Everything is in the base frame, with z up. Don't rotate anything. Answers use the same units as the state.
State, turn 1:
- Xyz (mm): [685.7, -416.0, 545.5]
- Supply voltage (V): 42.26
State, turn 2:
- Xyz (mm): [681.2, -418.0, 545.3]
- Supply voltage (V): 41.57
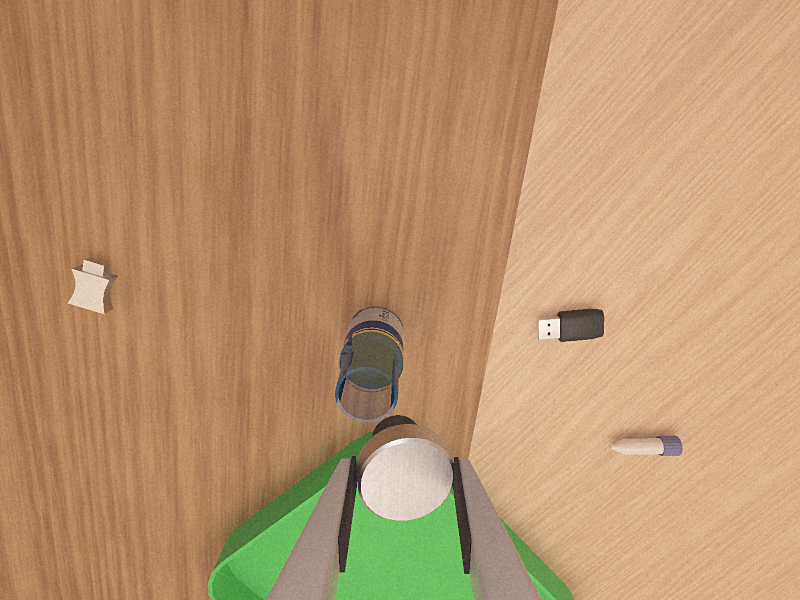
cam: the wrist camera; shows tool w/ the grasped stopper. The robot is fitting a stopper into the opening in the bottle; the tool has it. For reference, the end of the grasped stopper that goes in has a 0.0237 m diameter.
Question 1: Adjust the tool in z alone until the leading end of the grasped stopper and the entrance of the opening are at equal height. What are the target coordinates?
[681.2, -418.0, 518.9]
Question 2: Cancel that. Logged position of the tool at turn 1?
[685.7, -416.0, 545.5]
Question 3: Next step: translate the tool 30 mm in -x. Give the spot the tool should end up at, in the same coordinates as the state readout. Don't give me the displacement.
[651.2, -418.0, 545.3]
